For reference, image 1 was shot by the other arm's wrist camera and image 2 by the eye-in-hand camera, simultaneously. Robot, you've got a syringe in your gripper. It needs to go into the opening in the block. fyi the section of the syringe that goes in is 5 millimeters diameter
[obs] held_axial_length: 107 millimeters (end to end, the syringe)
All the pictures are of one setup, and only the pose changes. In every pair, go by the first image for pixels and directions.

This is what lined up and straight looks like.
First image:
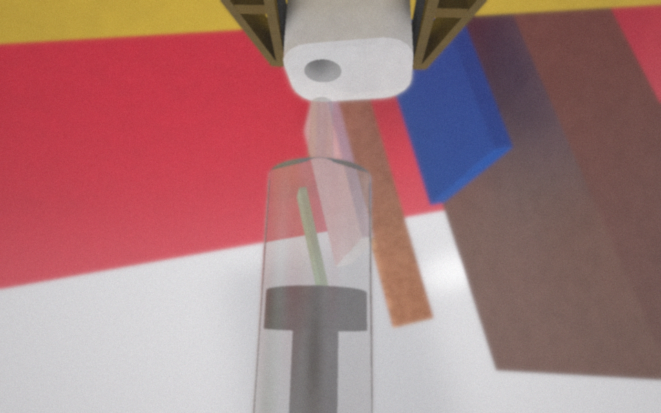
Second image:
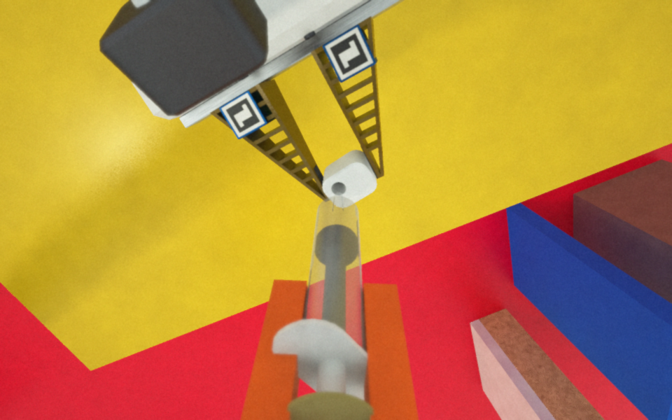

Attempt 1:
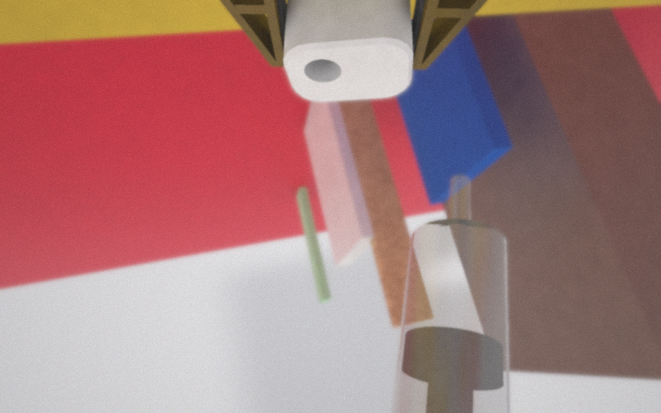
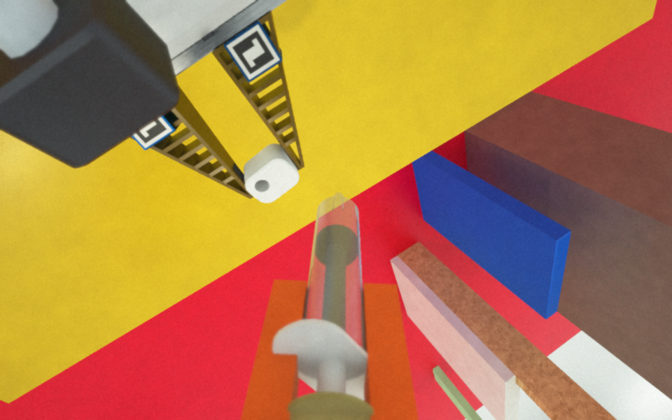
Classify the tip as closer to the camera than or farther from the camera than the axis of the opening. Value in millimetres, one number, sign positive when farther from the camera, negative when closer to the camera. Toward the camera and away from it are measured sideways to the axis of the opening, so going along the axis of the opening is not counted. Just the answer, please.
20.9

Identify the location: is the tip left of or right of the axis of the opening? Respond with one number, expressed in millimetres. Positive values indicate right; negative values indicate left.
27.7

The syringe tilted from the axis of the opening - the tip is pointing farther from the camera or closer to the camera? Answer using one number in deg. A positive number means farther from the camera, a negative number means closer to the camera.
15.0

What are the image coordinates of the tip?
[460, 180]

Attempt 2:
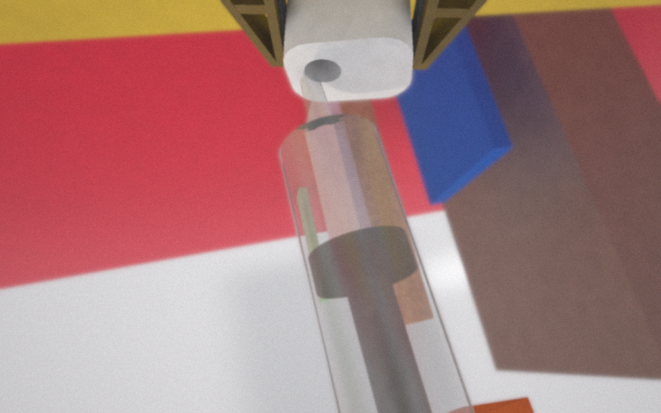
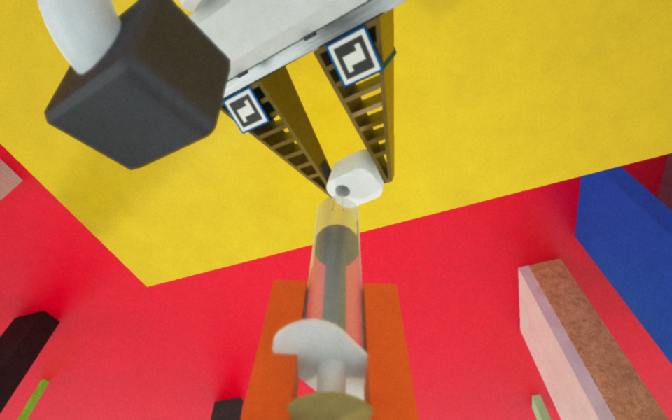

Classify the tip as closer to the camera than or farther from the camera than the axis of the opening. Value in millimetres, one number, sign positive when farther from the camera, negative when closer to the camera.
1.3

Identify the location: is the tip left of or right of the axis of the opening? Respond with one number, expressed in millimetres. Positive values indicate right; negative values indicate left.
-2.6

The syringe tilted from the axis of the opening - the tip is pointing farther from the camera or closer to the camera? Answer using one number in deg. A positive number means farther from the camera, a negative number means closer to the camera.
6.9

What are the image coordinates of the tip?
[309, 80]

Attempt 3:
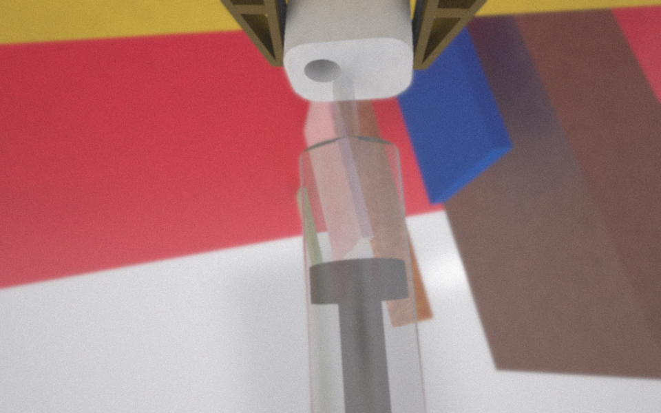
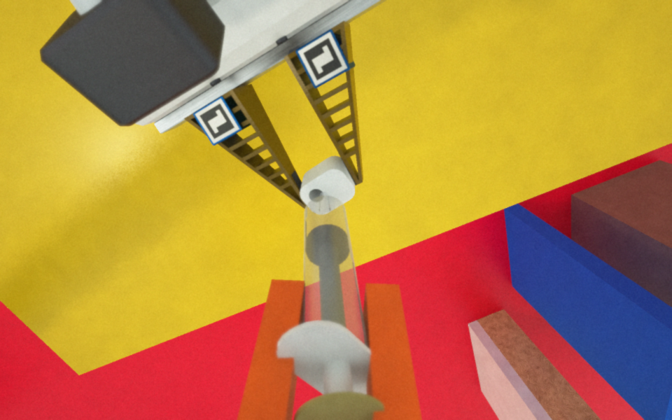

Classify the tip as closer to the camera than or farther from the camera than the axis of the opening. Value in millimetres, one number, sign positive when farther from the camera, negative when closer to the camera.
0.5

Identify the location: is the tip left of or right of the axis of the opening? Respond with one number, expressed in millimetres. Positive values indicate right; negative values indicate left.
4.0

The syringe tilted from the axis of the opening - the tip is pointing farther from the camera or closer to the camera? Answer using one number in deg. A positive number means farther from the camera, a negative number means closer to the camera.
-2.6

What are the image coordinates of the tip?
[343, 83]

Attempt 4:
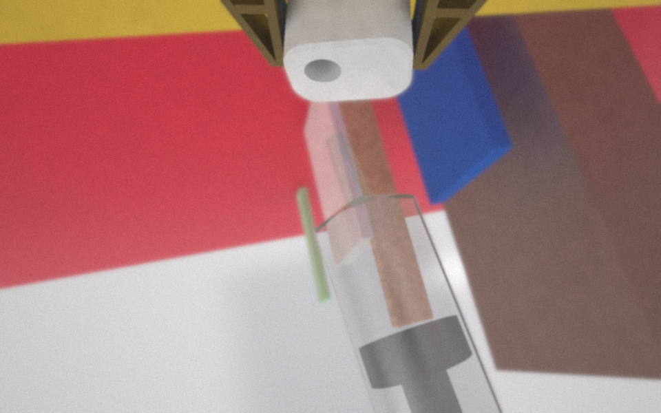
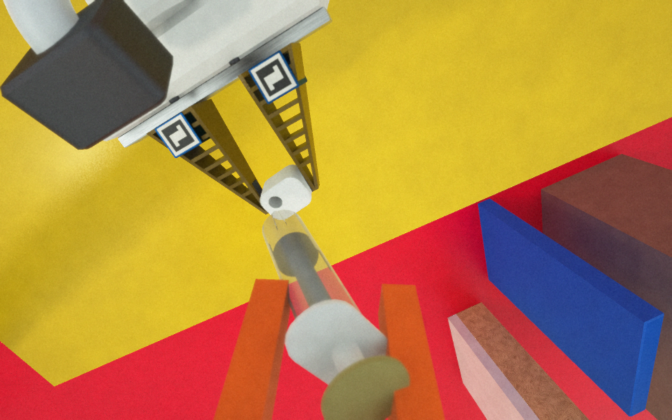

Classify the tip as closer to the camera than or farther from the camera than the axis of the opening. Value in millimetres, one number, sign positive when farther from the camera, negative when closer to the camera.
-1.2

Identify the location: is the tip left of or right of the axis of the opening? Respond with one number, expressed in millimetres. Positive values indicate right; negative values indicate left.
2.8

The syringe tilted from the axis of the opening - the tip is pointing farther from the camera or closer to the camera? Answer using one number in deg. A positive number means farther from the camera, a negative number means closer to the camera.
-1.6

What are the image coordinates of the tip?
[335, 138]
